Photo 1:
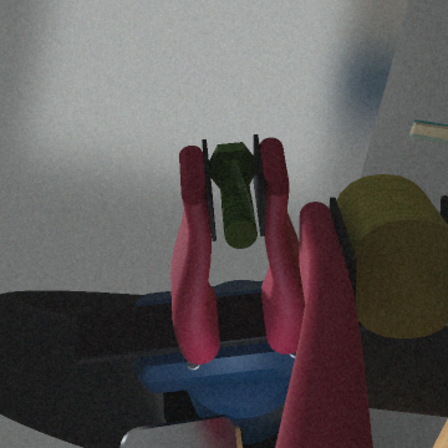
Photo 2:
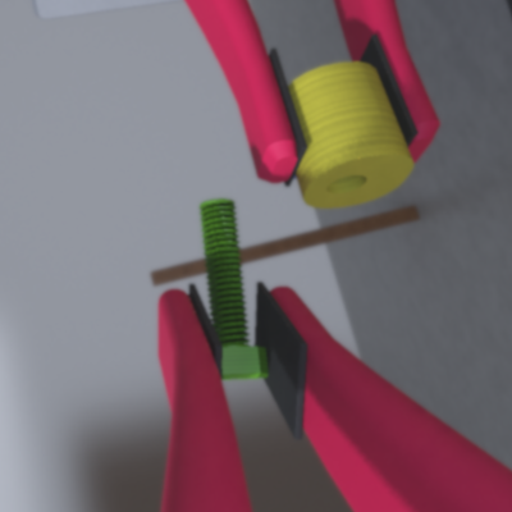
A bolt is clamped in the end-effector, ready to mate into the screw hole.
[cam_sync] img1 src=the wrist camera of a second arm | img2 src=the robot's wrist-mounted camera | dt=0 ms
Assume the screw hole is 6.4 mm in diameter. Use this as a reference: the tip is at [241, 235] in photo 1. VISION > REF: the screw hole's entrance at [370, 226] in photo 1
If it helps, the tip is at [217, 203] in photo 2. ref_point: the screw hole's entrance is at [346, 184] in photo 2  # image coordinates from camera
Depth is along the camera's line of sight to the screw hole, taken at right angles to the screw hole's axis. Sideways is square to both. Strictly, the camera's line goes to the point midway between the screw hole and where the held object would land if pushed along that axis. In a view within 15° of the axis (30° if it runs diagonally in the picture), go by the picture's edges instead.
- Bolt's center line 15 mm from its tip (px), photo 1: [235, 191]
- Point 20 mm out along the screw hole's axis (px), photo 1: [352, 184]
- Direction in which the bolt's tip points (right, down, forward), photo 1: [0.07, 0.37, -0.93]
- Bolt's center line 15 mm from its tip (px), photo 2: [226, 295]
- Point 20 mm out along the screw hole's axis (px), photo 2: [386, 299]
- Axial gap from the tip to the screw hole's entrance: 0.0013 m
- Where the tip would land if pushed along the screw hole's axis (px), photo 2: [215, 196]
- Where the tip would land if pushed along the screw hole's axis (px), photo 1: [241, 239]

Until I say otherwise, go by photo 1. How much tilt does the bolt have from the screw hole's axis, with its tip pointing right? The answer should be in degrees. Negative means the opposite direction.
+3.3

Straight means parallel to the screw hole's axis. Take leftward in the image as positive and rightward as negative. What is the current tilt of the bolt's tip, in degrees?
-3.3°

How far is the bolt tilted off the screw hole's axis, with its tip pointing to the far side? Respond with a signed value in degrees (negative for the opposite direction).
+9.9

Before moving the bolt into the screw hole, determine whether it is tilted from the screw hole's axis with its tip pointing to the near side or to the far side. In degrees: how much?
Far side, 9.9 degrees

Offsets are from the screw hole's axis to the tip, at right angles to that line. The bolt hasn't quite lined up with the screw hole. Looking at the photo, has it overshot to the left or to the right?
It has overshot to the left.
